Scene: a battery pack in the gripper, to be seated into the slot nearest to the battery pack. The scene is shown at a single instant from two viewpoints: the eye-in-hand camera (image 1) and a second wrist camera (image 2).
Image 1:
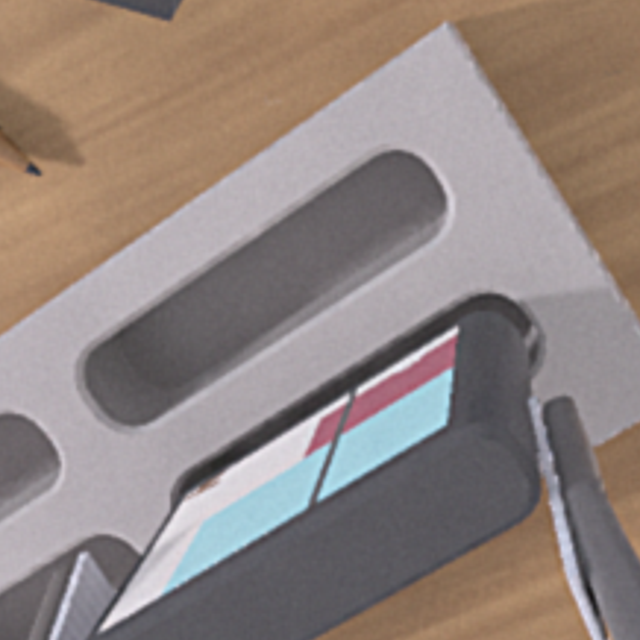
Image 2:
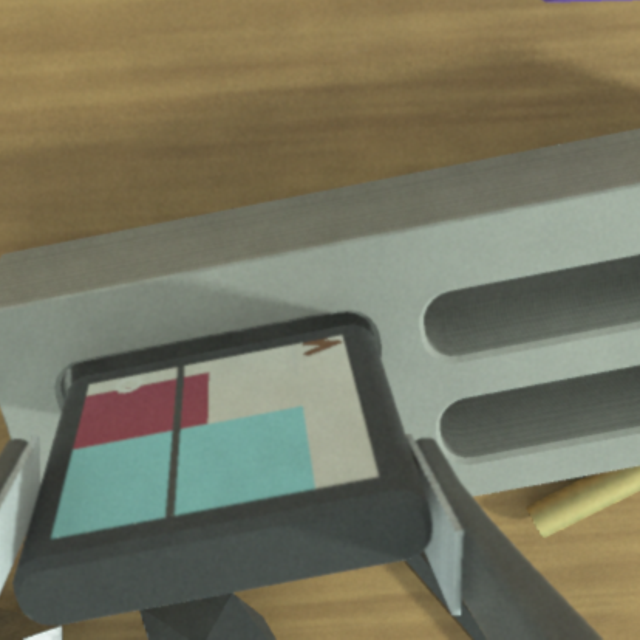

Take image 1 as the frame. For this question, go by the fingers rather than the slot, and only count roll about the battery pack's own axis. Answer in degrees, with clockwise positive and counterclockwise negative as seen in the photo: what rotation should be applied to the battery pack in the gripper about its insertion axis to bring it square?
+12.3°

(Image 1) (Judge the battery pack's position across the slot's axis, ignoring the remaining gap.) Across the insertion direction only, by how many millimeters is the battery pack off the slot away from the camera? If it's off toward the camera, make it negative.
+0.8 mm

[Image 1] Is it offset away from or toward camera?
Away
